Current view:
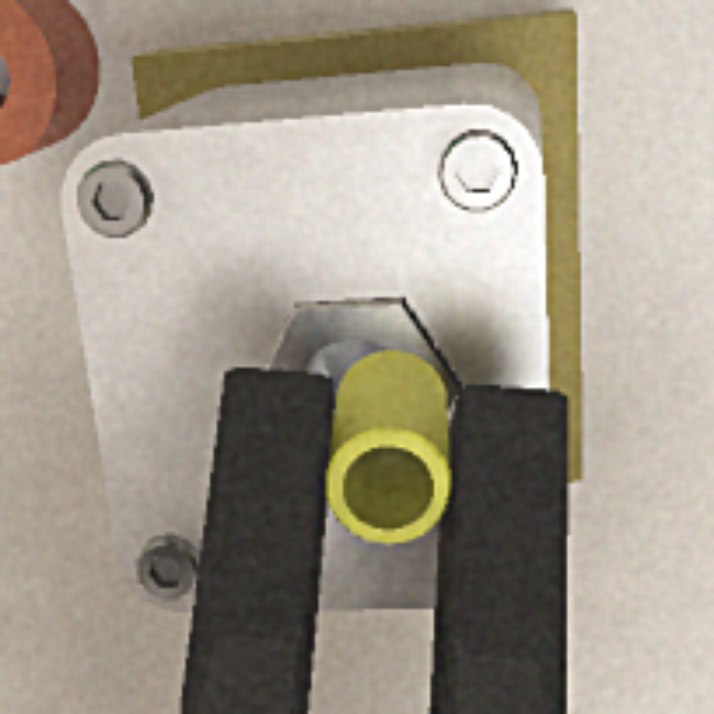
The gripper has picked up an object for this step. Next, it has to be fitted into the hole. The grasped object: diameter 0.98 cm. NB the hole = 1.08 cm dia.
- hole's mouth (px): x=355, y=396
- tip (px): x=391, y=403
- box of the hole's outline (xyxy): [297, 339, 413, 451]
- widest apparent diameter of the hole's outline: 116 px
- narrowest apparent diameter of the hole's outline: 110 px
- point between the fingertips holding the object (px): x=391, y=426
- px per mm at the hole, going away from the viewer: 10.3
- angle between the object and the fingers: 38 deg
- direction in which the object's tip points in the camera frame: [0.08, -0.46, 0.88]
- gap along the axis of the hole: 0.45 cm
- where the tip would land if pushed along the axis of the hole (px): x=395, y=388
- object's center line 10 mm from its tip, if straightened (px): x=380, y=439
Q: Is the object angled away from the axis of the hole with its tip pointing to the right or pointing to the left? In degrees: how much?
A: left, 5 deg
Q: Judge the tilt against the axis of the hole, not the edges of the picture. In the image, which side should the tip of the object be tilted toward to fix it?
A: Right
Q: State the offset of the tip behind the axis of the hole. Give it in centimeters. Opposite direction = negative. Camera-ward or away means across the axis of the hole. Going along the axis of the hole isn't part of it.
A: -0.20
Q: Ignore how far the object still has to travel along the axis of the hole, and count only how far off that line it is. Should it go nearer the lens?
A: No
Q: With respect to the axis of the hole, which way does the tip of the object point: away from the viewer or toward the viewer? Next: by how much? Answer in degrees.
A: toward, 2 deg
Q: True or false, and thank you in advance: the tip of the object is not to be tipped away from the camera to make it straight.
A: False
